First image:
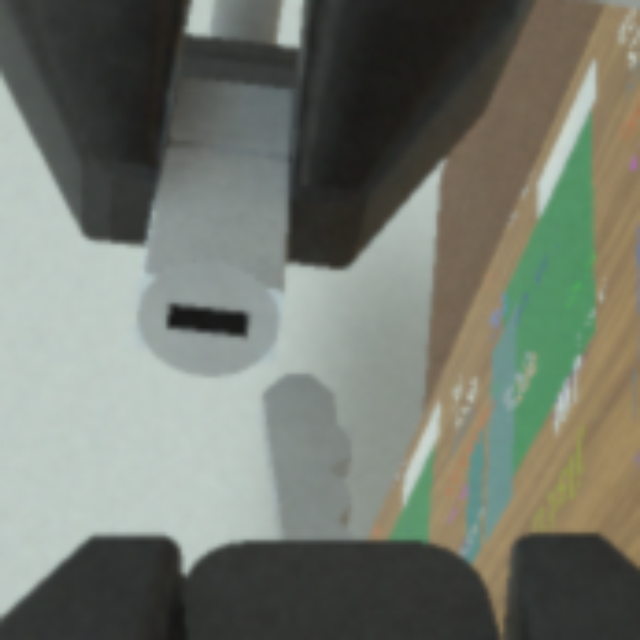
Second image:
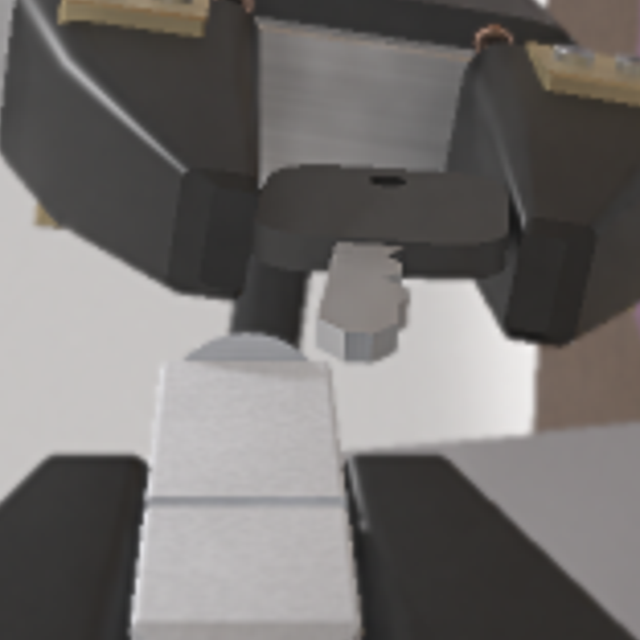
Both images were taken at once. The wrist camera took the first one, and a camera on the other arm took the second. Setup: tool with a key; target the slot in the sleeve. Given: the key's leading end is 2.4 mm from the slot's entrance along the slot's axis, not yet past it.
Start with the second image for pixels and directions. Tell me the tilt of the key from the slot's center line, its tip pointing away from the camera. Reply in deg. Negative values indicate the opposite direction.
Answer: -0.8
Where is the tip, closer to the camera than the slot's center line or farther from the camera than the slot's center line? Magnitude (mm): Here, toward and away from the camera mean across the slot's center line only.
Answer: 3.7 mm closer
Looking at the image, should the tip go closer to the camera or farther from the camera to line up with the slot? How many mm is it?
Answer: 3.7 mm farther
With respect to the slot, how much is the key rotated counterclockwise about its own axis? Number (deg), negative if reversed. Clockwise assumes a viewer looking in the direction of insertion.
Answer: 1.5
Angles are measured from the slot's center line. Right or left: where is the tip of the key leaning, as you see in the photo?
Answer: left
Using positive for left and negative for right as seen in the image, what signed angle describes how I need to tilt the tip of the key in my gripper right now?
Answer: -7.4°
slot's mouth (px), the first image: [208, 320]
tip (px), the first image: [296, 384]
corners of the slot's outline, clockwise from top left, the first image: [168, 302], [250, 312], [247, 337], [165, 328]
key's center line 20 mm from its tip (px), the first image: [322, 529]
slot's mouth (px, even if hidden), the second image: [246, 411]
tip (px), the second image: [358, 348]
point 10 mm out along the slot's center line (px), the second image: [246, 364]
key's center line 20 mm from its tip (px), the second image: [373, 268]
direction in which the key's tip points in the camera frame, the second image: [-0.13, 0.32, -0.94]
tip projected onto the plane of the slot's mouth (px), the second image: [360, 359]
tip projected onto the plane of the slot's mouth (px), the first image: [297, 368]
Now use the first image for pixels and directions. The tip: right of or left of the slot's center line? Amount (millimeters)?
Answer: 8.8 mm right
